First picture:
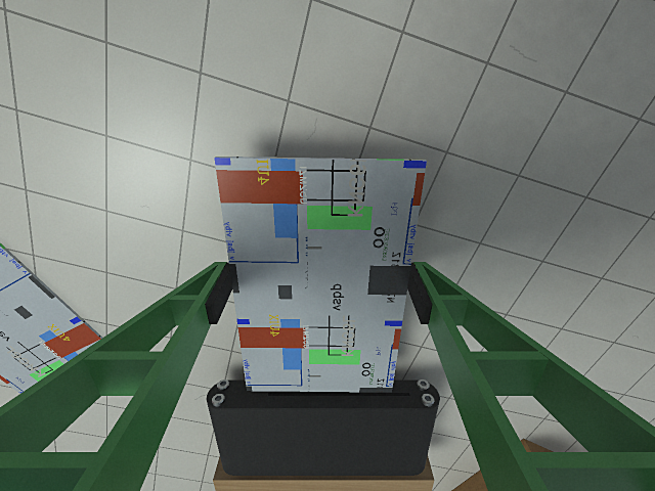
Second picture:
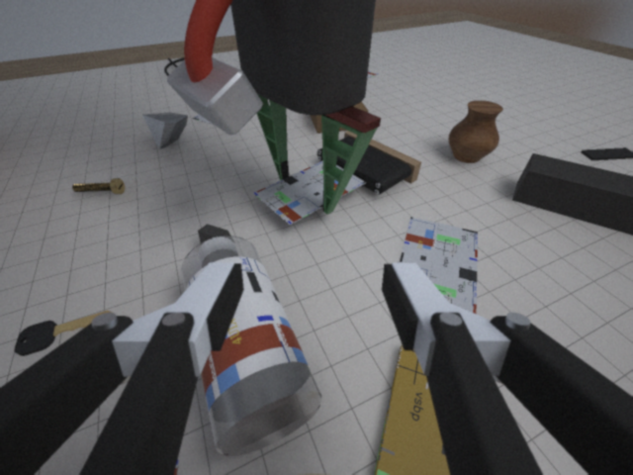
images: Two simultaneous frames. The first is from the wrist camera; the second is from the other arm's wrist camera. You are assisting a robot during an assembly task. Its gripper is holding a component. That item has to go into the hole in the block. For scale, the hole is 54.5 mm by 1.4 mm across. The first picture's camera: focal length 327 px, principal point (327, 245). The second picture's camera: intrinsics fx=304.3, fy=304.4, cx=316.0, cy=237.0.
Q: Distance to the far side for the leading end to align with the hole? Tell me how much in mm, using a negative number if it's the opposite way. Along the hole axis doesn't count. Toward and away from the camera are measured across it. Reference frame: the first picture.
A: 1.9

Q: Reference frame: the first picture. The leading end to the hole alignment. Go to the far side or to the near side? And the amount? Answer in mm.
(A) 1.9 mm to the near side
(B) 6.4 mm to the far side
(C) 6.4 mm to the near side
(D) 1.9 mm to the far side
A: D

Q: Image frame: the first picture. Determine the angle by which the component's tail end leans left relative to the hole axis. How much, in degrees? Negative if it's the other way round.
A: -1

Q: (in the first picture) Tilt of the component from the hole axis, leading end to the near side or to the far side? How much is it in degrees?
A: 0 deg
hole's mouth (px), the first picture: (338, 394)
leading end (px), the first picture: (319, 391)
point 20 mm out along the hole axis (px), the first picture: (339, 355)
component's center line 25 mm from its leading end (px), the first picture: (319, 340)
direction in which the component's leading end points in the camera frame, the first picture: [-0.01, 0.89, 0.45]
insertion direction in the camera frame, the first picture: [0.00, 0.89, 0.45]
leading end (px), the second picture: (345, 170)
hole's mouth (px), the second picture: (342, 167)
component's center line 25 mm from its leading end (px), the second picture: (325, 180)
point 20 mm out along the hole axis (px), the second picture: (327, 175)
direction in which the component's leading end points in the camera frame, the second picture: [0.76, -0.46, 0.45]
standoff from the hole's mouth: 4.1 mm
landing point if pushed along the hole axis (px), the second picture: (348, 169)
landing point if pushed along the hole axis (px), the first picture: (319, 398)

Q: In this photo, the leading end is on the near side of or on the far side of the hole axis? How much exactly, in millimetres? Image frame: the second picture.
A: 6.7 mm to the near side
